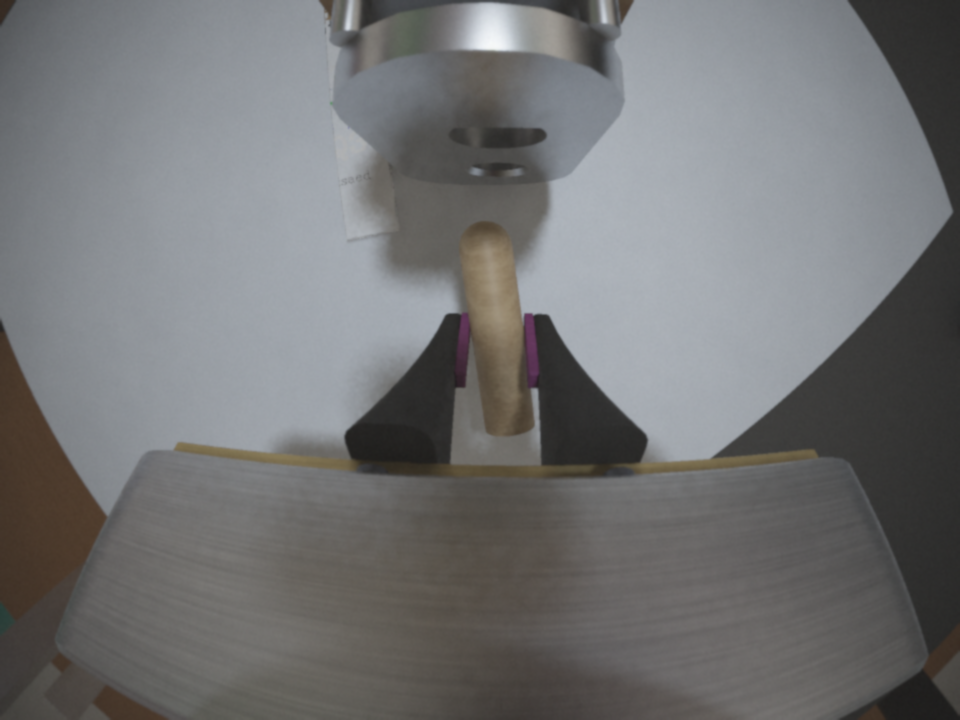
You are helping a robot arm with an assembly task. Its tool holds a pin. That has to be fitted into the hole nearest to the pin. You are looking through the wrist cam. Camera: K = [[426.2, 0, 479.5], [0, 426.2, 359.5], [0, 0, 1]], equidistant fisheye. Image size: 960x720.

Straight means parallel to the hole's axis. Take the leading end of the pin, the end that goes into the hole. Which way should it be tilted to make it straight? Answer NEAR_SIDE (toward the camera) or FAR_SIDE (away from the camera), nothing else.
NEAR_SIDE

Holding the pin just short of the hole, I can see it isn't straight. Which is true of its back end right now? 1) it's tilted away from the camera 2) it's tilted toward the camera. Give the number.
2

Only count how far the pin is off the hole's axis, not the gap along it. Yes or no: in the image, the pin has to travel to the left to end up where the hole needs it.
No

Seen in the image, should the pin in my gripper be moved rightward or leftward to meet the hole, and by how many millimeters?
Rightward, 4 mm

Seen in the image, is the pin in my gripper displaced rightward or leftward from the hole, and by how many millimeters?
Leftward, 4 mm

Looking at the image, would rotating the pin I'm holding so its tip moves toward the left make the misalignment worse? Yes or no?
Yes

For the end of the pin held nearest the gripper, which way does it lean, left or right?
right

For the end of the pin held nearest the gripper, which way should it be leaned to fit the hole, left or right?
left
